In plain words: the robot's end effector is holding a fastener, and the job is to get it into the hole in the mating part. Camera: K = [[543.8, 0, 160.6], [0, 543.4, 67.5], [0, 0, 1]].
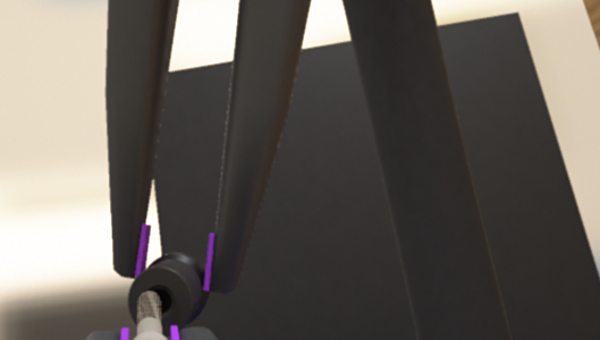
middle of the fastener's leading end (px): (148, 302)
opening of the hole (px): (159, 301)
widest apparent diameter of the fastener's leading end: 22 px
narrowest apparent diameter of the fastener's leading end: 22 px
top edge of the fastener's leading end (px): (149, 291)
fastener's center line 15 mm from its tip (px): (149, 326)
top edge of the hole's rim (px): (159, 289)
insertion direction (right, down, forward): [0.19, 0.24, 0.95]
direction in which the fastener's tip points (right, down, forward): [-0.03, 0.04, 1.00]
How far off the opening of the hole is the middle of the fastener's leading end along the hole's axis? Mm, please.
Can't tell exactly when looking along the axis: about 0 to 4 mm. A side view would help.
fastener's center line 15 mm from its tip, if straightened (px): (135, 312)
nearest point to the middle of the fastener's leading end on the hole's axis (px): (158, 302)
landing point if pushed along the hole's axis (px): (150, 301)
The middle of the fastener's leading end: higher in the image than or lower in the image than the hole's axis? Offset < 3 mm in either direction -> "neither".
neither
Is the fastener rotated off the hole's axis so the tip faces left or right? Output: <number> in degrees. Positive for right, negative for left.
-13
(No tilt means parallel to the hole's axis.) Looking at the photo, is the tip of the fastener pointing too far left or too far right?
It's pointing too far left.
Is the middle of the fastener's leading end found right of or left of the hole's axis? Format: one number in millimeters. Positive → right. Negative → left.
-2.6
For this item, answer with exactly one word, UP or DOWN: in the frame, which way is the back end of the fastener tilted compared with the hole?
DOWN
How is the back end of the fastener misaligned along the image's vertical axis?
Tilted down
